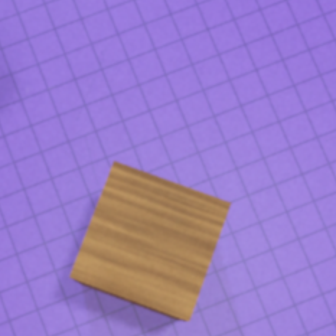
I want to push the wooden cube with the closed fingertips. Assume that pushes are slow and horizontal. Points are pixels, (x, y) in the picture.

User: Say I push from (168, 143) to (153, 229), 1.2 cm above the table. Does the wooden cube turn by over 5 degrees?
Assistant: No.

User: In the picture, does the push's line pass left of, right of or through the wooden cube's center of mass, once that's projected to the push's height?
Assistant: Through it

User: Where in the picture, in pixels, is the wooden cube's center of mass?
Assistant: (149, 247)
